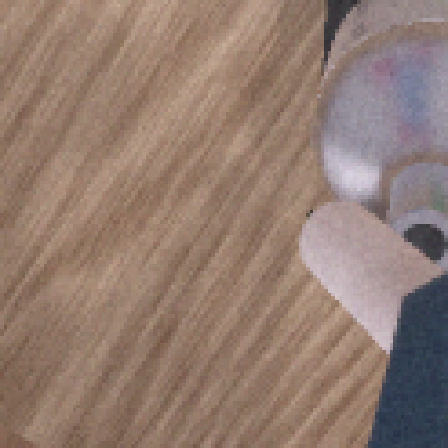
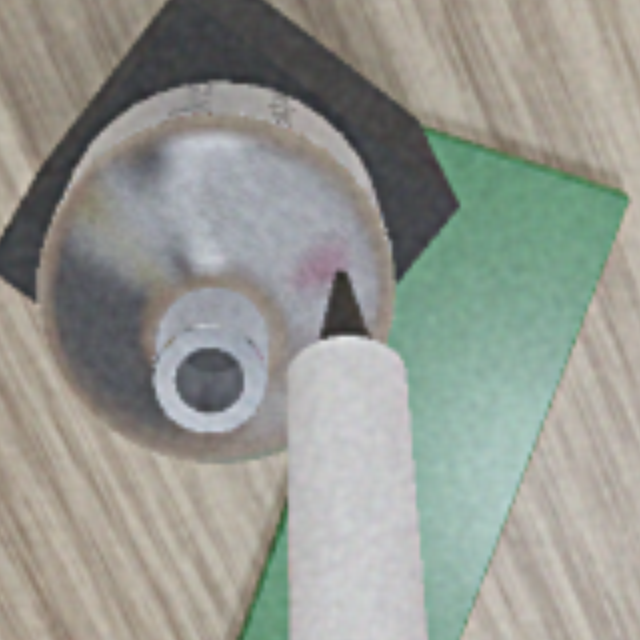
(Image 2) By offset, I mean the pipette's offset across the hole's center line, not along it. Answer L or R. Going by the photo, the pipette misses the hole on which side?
R

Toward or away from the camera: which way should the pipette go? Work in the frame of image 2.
Away from the camera

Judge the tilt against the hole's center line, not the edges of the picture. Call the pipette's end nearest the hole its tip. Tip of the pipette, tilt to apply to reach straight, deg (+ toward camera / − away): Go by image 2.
-29°

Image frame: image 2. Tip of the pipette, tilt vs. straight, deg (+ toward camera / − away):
29°
